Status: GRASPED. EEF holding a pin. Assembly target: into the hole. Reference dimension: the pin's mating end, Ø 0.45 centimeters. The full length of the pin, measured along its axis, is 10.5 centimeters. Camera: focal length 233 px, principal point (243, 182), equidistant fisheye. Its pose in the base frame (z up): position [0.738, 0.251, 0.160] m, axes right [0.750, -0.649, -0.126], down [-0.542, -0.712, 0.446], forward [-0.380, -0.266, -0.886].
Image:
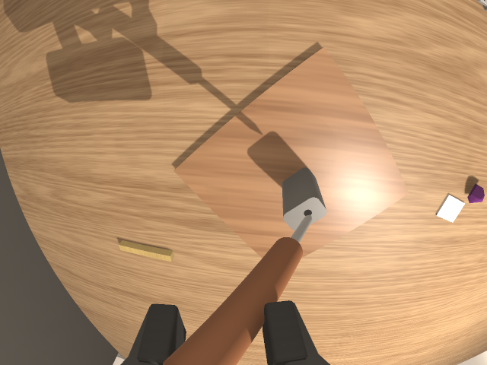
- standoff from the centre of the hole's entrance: 8 mm
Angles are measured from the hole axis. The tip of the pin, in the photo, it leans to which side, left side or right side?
right
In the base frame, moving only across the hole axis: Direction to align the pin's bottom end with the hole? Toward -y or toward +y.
-y
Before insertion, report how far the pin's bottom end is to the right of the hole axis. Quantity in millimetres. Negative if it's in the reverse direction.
1
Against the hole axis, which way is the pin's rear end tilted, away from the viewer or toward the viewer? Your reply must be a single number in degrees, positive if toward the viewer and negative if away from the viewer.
19
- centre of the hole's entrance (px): (307, 213)
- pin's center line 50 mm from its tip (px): (281, 261)
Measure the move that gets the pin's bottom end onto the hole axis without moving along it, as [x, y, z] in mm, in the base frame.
[-2.5, -2.7, 0.0]
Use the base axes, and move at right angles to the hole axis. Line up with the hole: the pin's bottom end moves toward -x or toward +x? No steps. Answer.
-x
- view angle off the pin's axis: 23 degrees
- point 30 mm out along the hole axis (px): (314, 248)
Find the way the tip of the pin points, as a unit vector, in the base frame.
[0.12, -0.39, -0.91]
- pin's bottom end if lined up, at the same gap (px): (309, 220)
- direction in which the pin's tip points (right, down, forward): [0.46, -0.20, 0.87]
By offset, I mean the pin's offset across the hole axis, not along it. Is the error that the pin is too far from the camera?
No
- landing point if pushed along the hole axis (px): (309, 207)
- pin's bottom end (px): (310, 215)
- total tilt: 24 degrees
